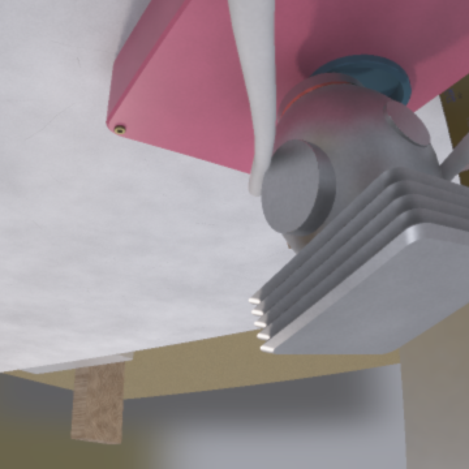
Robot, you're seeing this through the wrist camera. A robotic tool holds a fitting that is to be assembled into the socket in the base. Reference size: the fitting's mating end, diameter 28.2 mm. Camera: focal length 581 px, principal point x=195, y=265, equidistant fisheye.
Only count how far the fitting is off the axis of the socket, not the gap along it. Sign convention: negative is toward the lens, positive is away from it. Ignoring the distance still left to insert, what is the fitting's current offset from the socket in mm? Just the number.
-4.0
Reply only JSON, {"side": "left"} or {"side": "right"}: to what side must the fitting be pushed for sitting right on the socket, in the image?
{"side": "right"}
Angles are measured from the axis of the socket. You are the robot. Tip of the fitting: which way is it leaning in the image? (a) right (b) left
b
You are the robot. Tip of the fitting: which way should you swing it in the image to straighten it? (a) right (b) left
a
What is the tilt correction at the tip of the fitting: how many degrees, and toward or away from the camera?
4° toward the camera
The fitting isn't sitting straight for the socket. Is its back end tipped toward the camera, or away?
Toward
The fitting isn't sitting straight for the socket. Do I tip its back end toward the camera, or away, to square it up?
Away
